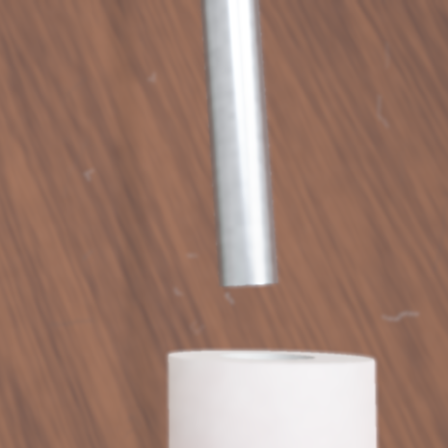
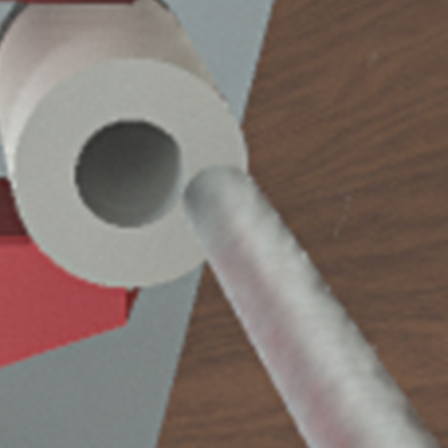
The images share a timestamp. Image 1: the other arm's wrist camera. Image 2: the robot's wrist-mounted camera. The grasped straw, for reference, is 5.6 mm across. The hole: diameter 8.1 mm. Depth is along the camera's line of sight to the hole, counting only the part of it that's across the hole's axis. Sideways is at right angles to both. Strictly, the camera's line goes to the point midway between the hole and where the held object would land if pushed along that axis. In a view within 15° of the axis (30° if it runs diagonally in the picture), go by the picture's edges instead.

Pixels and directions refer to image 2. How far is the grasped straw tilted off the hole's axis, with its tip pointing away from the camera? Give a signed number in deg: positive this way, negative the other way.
3
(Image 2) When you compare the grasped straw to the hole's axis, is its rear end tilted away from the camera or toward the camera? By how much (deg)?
3° toward
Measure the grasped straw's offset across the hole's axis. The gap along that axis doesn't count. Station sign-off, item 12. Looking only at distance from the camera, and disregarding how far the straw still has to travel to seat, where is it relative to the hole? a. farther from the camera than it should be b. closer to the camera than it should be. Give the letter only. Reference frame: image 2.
a
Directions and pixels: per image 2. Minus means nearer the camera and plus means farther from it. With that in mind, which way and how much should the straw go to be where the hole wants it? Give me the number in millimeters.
-3 mm
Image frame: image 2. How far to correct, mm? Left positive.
5 mm
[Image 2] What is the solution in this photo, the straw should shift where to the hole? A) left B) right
A
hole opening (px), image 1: [266, 356]
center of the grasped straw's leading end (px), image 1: [248, 285]
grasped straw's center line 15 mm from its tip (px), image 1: [238, 134]
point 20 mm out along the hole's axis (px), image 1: [262, 136]
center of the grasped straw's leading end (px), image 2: [221, 203]
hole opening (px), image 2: [130, 173]
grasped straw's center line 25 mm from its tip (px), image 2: [272, 284]
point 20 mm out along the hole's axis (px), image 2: [159, 247]
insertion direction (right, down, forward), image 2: [-0.02, -0.16, 0.99]
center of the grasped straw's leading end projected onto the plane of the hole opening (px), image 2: [210, 179]
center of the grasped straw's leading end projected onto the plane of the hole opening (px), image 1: [249, 352]
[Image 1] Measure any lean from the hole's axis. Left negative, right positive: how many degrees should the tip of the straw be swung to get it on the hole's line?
-3°
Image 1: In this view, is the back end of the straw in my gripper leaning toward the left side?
Yes
